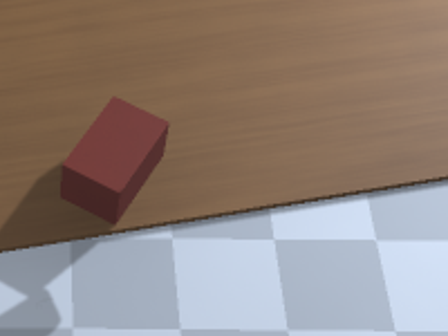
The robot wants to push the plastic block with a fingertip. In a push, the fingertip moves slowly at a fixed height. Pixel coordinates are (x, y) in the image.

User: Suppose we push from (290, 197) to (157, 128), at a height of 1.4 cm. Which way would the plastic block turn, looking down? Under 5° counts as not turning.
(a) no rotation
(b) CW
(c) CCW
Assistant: c
